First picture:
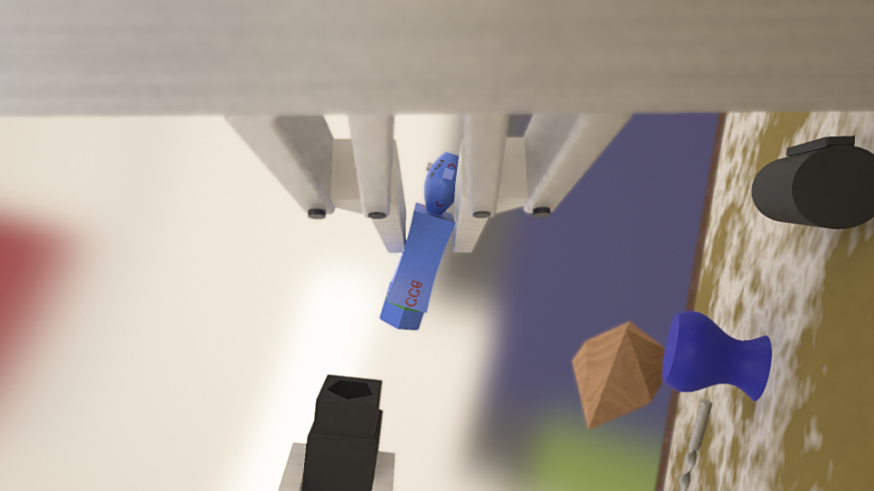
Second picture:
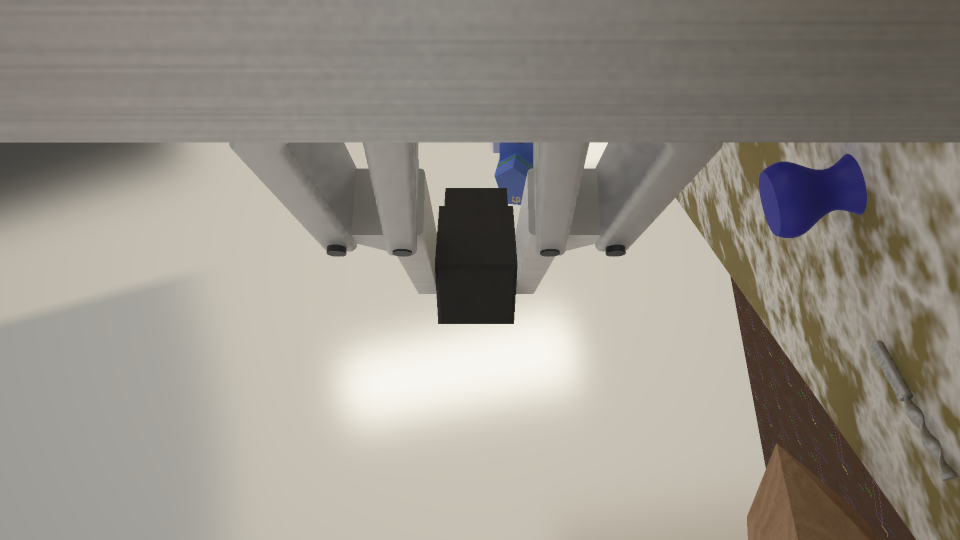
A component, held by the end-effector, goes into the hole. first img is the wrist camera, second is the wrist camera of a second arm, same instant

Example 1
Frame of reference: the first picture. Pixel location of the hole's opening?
[351, 388]
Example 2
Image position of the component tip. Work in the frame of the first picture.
[398, 323]
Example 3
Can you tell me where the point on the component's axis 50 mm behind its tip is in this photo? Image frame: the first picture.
[441, 187]
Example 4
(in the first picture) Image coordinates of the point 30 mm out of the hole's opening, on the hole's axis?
[359, 306]
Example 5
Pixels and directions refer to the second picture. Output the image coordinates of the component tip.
[512, 183]
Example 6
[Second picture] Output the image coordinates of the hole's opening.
[476, 213]
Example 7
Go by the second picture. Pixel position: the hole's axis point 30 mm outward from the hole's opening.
[476, 167]
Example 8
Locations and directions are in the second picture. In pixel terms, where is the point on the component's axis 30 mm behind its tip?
[522, 145]
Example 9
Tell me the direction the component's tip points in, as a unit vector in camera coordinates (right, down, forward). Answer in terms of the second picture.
[-0.18, 0.64, -0.75]
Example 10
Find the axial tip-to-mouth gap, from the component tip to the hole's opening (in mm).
25 mm
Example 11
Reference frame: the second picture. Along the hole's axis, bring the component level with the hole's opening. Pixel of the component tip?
[515, 222]
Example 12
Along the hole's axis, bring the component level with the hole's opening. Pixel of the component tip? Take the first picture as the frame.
[391, 388]
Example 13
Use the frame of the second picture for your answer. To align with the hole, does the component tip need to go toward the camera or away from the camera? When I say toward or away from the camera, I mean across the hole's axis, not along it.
toward
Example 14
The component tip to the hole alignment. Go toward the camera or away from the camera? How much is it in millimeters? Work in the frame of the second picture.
toward, 5 mm
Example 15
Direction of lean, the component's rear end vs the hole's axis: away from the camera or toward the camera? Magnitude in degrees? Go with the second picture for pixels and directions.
away, 1°
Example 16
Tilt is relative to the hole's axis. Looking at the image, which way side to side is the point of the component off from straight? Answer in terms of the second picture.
Left
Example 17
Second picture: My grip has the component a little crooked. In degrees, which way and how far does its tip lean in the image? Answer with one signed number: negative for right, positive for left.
10°
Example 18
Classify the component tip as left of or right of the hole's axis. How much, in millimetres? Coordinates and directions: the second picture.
right, 14 mm
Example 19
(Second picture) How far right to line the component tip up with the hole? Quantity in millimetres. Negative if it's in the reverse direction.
-14
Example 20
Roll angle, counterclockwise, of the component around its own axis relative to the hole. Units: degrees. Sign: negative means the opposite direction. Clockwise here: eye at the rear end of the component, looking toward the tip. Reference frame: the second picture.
0
